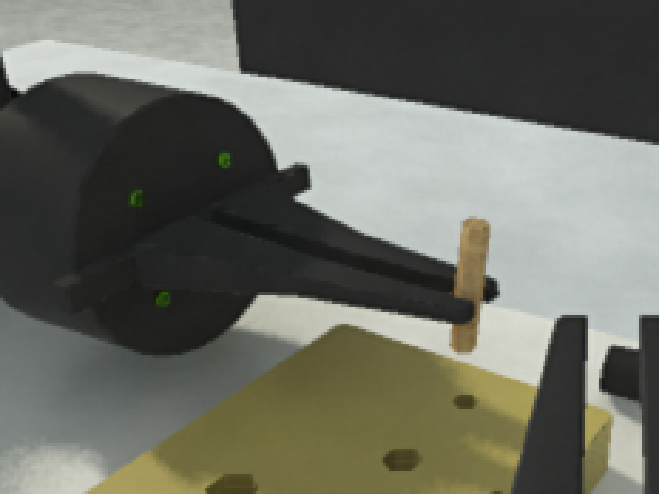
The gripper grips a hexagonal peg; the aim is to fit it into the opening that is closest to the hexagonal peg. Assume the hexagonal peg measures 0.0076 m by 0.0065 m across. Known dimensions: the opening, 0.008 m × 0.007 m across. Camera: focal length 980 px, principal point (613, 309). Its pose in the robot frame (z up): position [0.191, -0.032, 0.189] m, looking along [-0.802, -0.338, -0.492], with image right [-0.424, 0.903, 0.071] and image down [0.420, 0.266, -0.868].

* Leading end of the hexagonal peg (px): (462, 347)
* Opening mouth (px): (465, 401)
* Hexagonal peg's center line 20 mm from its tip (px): (469, 285)
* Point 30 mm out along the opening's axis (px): (465, 313)
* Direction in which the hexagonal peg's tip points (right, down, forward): [-0.17, 0.87, 0.47]
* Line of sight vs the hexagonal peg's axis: 59°
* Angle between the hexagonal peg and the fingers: 97°
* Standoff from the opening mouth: 21 mm
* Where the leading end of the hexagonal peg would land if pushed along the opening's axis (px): (463, 408)
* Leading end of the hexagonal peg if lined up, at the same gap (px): (465, 341)
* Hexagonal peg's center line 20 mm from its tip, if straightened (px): (462, 285)

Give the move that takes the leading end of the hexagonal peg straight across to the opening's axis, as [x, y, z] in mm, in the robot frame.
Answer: [-3.4, -1.1, 0.0]

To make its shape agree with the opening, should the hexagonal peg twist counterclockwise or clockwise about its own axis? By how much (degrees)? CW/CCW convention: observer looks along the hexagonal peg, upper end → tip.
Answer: Can't tell exactly from this view: somewhere between 24° clockwise and 21° counterclockwise. I'd look again from closer, or from another side.

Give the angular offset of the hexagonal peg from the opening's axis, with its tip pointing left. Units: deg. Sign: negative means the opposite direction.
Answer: 6

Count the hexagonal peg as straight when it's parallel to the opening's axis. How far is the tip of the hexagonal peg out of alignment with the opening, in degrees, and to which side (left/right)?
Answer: 6 degrees, left

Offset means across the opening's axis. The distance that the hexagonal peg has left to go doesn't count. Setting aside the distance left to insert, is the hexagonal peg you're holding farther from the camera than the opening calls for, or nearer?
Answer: Nearer
